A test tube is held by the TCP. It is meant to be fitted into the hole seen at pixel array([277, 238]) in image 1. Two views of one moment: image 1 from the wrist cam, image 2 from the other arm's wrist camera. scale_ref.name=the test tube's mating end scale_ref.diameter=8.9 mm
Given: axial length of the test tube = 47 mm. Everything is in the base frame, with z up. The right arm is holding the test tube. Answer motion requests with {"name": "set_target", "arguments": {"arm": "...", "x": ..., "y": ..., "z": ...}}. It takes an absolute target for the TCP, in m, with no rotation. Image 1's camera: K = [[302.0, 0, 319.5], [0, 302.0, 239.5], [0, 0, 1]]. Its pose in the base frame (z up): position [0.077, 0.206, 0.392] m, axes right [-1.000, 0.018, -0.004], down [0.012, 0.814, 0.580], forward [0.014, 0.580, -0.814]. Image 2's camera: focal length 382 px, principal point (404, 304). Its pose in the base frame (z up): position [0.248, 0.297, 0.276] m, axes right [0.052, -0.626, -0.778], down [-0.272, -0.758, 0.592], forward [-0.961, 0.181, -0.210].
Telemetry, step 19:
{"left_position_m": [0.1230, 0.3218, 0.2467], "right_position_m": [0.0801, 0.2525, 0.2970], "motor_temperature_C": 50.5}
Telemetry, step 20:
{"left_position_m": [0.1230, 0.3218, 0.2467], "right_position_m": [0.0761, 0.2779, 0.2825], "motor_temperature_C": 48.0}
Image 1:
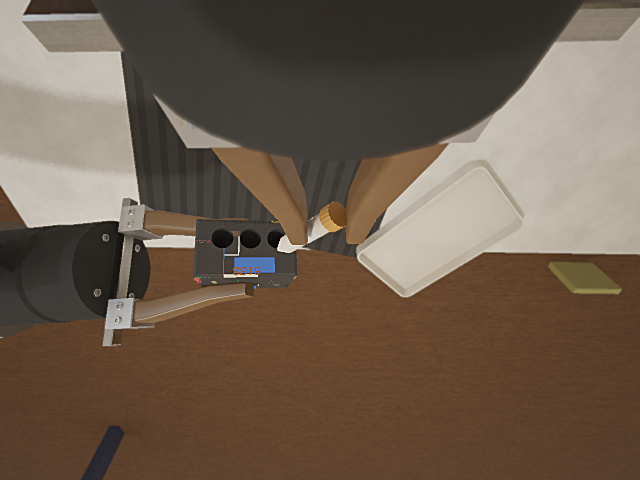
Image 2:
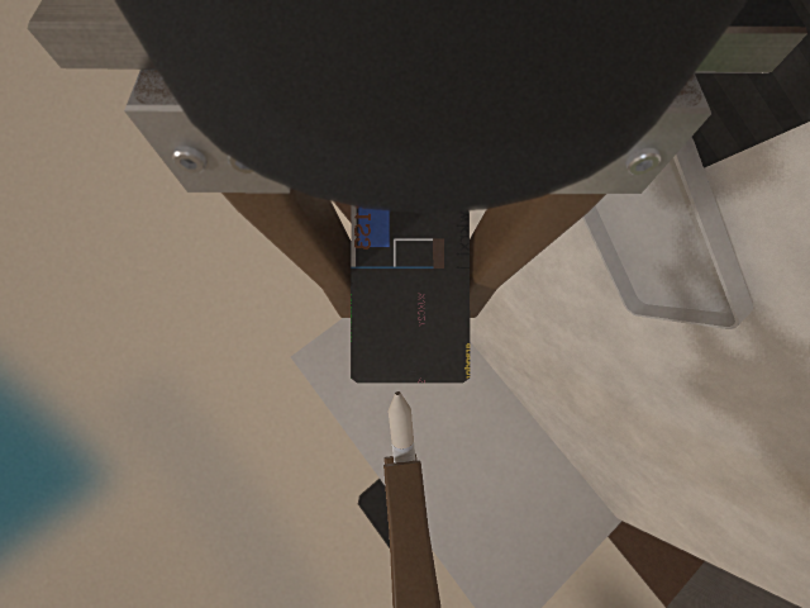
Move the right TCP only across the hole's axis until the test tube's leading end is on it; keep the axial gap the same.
{"name": "set_target", "arguments": {"arm": "right", "x": 0.0761, "y": 0.2725, "z": 0.2756}}

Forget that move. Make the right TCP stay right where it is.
{"name": "set_target", "arguments": {"arm": "right", "x": 0.0761, "y": 0.2779, "z": 0.2825}}

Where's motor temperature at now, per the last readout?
48.0 C
